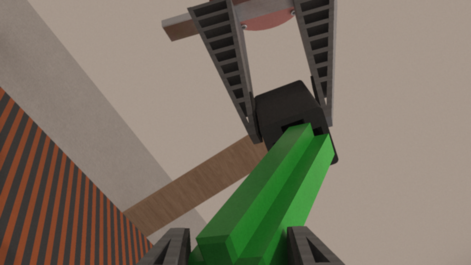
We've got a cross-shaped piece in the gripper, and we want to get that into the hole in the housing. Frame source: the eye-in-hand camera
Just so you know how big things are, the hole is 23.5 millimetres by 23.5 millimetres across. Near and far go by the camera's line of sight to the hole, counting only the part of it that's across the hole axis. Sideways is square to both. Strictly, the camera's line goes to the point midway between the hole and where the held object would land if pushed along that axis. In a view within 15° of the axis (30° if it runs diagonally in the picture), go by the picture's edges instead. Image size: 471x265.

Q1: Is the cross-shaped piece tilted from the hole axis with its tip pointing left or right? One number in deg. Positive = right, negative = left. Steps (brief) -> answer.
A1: Tip at (307, 147)
50 mm back along its center line: (275, 199)
If it were straight, that would be at (333, 205)
The difference has a component of 50.9 px left
At about 3.05 px/mm, that's 50.9 / 3.05 = 16.7 mm
Its rear end leans asin(16.7 / 50) = 20° that way, so its tip points right
=> 20
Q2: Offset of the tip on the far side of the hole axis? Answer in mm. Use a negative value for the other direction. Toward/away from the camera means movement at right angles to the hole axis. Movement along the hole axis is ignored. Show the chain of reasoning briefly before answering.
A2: Tip at (307, 147), hole at (299, 145)
Gap along the axis ≈ 7.3 mm
Pushed straight in, it lands at (304, 141)
Its miss has a component of 1.6 px to the near side
Scale that way ≈ 2.01 px/mm
Offset = 1.6 / 2.01 = 0.8 mm
=> -0.8
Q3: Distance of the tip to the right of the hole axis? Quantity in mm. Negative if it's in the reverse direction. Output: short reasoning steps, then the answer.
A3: Tip at (307, 147), hole at (299, 145)
Gap along the axis ≈ 7.3 mm
Pushed straight in, it lands at (304, 141)
Its miss has a component of 5.7 px right
Scale that way ≈ 2.21 px/mm
Offset = 5.7 / 2.21 = 2.6 mm
=> 2.6
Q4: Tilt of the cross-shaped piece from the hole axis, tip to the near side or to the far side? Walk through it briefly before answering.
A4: Tip at (307, 147)
50 mm back along its center line: (275, 199)
If it were straight, that would be at (333, 205)
The difference has a component of 22.2 px to the near side
At about 2.67 px/mm, that's 22.2 / 2.67 = 8.3 mm
Its rear end leans asin(8.3 / 50) = 10° that way, so its tip points to the far side
=> far side
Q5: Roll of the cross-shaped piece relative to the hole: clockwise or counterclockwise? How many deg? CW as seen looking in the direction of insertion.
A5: clockwise, 1°
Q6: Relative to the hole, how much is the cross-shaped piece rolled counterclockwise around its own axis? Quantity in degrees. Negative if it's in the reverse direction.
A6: -1
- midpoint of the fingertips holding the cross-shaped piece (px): (238, 246)
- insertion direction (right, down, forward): [0.00, -0.35, 0.94]
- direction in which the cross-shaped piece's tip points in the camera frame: [0.37, -0.31, 0.87]
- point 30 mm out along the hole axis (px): (311, 174)
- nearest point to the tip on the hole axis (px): (302, 151)
